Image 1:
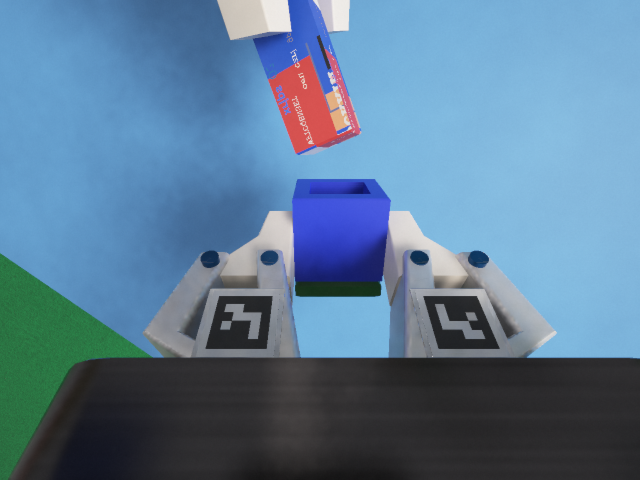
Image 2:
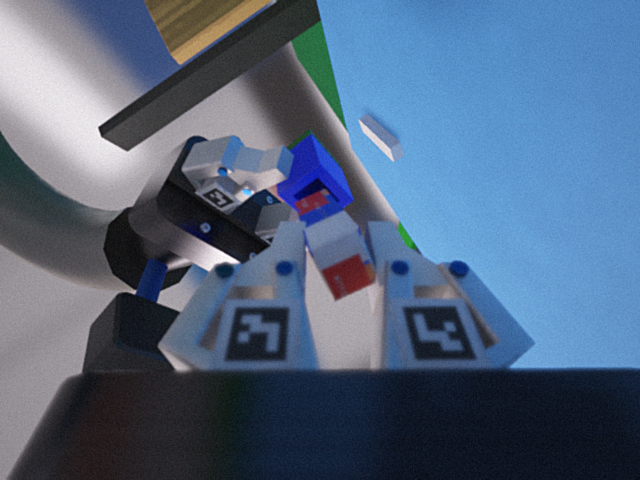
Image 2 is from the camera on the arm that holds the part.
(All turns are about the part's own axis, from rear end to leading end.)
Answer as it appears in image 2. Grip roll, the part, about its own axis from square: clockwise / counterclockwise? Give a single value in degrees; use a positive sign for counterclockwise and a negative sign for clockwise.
23
